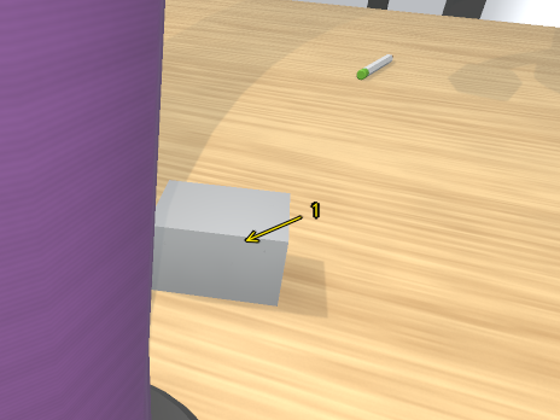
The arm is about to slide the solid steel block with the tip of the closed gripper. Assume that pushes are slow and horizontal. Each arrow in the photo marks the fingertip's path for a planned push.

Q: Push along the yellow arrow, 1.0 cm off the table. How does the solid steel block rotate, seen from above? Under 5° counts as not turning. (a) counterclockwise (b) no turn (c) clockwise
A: c
